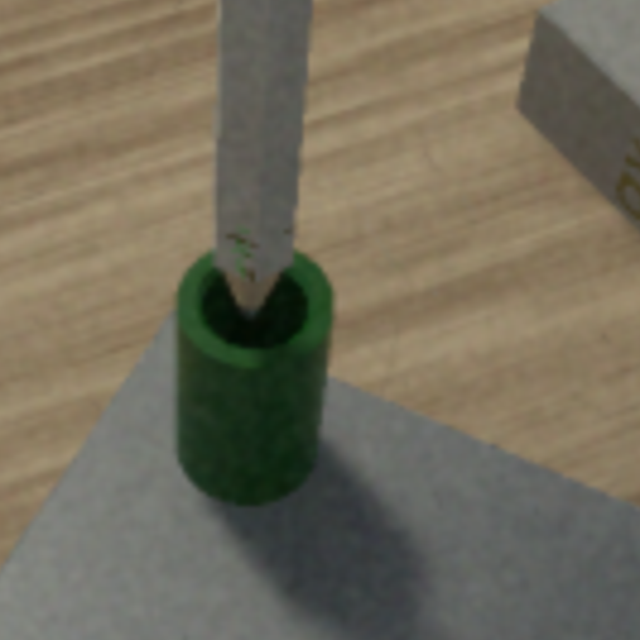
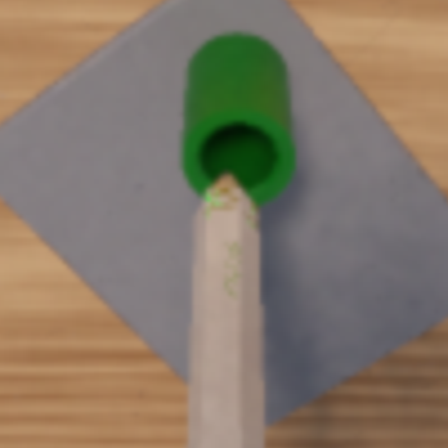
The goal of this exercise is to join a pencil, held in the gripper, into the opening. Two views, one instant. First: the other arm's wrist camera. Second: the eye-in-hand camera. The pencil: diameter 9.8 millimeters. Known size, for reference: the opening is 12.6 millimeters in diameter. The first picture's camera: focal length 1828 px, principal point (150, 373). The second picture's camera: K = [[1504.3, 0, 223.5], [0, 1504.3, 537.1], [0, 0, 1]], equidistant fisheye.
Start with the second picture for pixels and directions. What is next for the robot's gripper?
Shift the pencil 2 mm to the right and 2 mm nearer to the camera. Then guide it straight in.

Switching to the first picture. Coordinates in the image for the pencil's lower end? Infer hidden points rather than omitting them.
(249, 315)

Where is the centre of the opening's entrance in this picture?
(255, 302)

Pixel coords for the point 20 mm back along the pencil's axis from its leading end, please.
(254, 204)

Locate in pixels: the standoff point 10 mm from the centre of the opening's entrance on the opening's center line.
(258, 249)

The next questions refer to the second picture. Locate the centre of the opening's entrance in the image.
(238, 160)

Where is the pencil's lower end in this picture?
(226, 175)

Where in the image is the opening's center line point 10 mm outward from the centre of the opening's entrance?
(238, 189)

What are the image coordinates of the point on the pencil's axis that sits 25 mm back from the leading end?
(226, 253)

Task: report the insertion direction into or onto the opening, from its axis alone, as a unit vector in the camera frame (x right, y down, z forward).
[0.00, -0.67, 0.74]

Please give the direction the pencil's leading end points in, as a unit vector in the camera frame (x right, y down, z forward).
[0.00, -0.67, 0.75]

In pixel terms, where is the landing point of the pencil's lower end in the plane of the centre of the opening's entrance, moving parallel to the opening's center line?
(226, 171)

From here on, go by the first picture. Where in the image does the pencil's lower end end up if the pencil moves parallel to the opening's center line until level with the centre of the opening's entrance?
(249, 321)
